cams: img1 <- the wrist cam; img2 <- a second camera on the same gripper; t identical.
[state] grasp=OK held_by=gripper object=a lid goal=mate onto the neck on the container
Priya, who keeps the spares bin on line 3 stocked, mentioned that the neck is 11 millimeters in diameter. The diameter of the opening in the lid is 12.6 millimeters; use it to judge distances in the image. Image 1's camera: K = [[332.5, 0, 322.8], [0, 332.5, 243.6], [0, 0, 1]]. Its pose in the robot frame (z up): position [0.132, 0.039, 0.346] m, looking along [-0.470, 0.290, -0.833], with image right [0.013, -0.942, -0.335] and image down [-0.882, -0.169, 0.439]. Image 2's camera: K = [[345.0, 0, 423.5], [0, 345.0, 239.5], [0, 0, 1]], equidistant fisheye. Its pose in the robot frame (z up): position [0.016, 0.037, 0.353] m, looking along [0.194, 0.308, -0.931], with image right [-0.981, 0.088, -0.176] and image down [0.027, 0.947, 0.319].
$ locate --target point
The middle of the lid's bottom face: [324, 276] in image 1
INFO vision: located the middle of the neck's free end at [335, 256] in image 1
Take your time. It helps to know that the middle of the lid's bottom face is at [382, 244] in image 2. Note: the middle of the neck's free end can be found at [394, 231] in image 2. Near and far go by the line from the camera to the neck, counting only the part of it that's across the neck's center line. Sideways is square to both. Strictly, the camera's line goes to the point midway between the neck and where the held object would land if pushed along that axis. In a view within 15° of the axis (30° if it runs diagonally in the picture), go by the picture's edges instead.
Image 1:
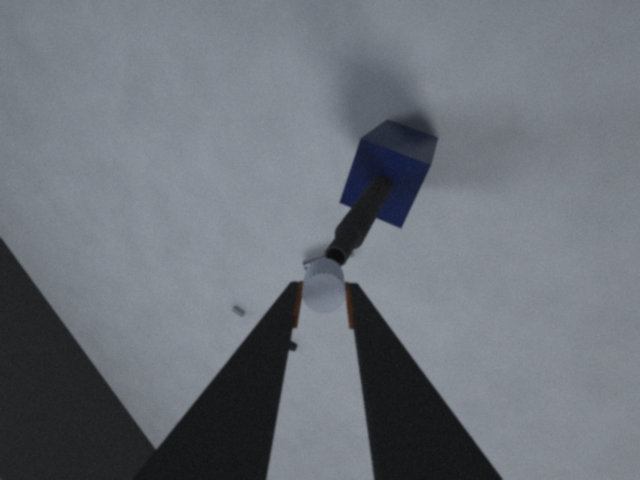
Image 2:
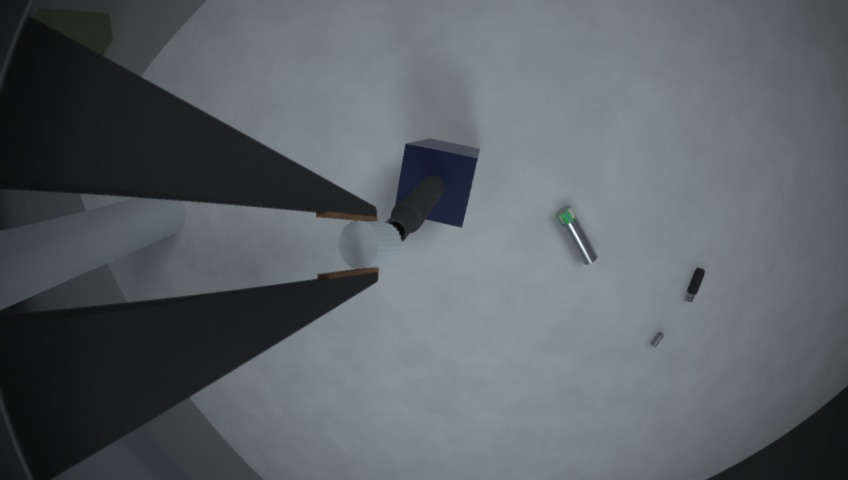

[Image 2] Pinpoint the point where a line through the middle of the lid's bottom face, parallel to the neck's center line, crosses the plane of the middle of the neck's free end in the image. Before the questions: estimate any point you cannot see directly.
[394, 230]
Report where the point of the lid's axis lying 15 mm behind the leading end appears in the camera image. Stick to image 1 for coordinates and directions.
[323, 292]
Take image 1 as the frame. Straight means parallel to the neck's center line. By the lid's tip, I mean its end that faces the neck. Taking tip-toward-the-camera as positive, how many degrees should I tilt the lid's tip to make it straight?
19 degrees
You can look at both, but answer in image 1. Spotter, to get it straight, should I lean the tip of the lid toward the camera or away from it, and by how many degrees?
Toward the camera, 19°
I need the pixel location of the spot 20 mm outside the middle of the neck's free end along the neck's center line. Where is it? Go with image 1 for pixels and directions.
[320, 280]
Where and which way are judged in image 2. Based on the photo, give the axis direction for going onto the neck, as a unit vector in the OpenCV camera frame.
[0.18, -0.32, 0.93]
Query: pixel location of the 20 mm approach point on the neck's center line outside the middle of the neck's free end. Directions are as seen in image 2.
[380, 248]
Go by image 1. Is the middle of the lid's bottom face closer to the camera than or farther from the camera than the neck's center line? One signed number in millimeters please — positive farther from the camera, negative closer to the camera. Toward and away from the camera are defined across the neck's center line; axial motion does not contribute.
-0.3
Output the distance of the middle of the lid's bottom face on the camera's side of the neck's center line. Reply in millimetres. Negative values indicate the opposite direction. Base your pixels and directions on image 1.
0.3
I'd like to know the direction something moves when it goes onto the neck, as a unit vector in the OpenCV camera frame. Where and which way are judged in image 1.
[0.34, -0.44, 0.83]
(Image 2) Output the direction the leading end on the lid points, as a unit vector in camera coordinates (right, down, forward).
[0.39, 0.00, 0.92]
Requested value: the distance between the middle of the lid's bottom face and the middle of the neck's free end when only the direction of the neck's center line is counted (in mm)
17.2 mm
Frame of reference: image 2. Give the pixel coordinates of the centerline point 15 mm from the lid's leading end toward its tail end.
[360, 244]
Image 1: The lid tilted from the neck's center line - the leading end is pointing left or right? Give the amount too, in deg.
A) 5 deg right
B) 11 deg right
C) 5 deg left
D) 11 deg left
D
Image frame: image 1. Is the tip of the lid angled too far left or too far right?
Too far left
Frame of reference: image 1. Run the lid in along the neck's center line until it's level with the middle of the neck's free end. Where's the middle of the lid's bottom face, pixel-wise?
[336, 256]
